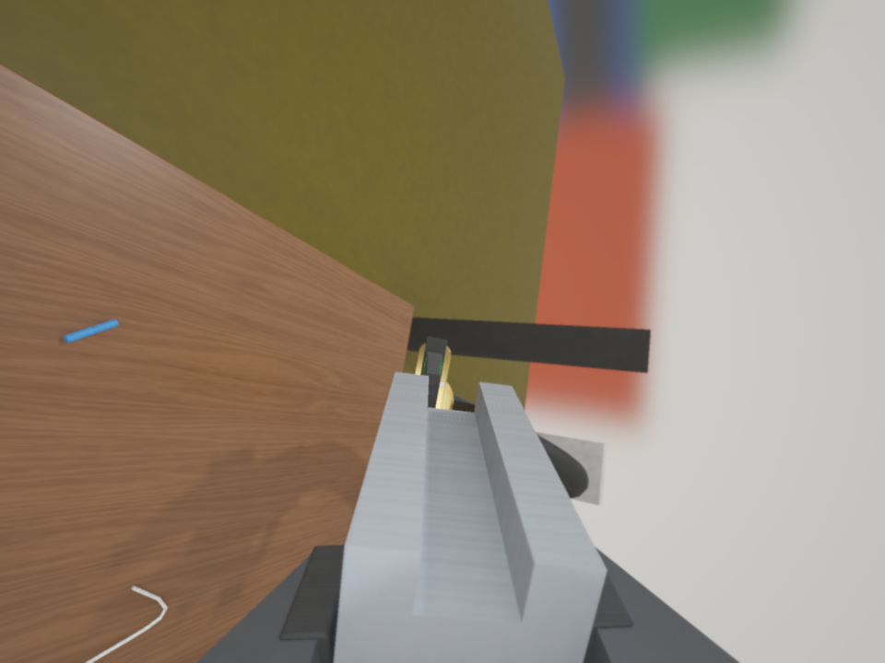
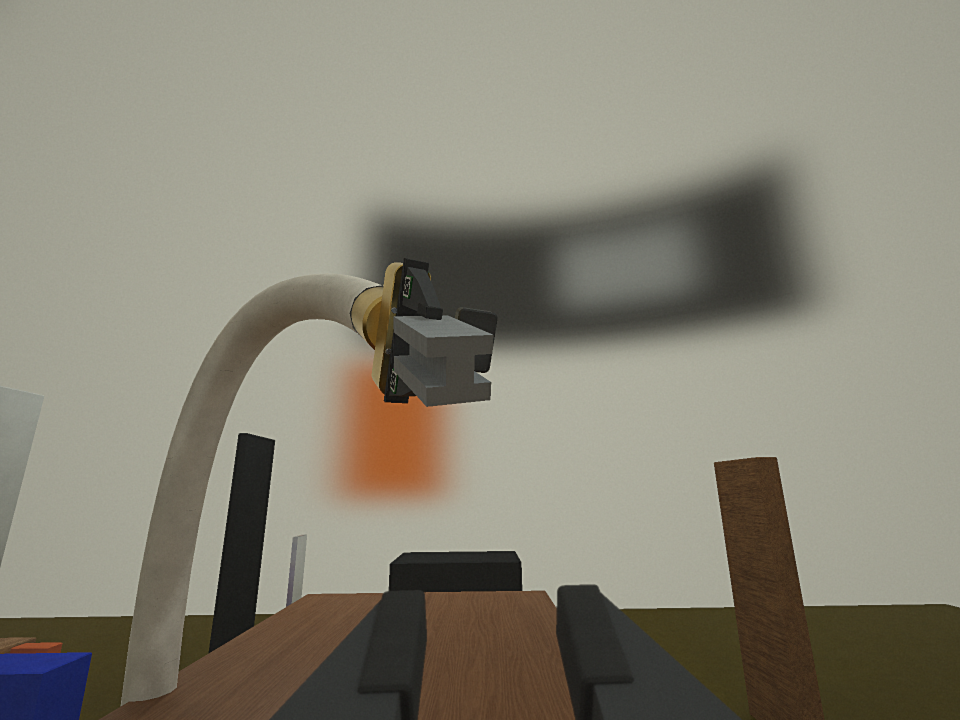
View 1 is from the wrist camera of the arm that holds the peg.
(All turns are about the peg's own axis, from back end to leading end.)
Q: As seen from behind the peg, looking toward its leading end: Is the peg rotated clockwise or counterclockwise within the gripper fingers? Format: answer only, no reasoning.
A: Clockwise
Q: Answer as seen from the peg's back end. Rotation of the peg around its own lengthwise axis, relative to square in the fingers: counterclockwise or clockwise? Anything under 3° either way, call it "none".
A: Clockwise
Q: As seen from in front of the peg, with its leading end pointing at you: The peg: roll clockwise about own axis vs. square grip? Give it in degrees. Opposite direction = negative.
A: -9
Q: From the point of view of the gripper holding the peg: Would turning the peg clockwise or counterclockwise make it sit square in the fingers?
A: Counterclockwise
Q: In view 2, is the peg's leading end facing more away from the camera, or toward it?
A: Toward
